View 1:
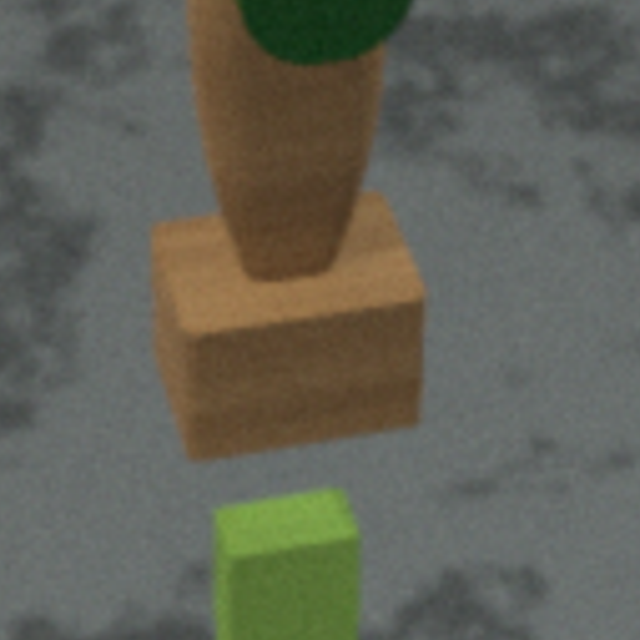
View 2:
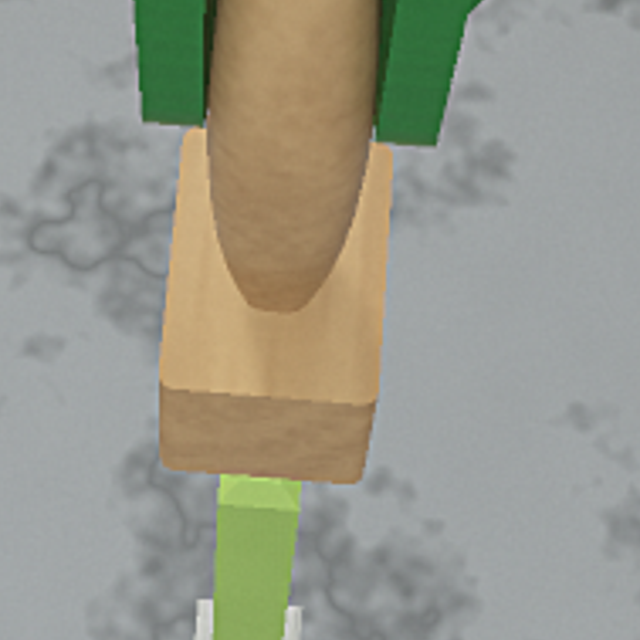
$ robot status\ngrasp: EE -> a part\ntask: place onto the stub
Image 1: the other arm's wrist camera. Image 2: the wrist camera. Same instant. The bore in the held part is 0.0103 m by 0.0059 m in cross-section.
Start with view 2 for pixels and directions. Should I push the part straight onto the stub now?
Yes. It's lined up and straight, so guide it straight on.
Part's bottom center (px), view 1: (286, 390)
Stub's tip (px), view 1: (286, 509)
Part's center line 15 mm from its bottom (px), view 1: (286, 219)
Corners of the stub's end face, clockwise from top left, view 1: (234, 505), (330, 489), (339, 513), (242, 530)
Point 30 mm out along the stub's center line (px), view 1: (286, 174)
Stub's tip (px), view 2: (264, 430)
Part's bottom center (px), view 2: (271, 353)
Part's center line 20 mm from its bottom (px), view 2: (285, 185)
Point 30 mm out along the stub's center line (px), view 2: (284, 198)
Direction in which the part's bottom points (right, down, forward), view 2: [-0.06, 0.41, 0.91]
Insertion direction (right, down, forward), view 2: [-0.06, 0.41, 0.91]
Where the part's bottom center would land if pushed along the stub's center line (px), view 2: (264, 430)
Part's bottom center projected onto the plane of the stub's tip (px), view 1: (286, 509)
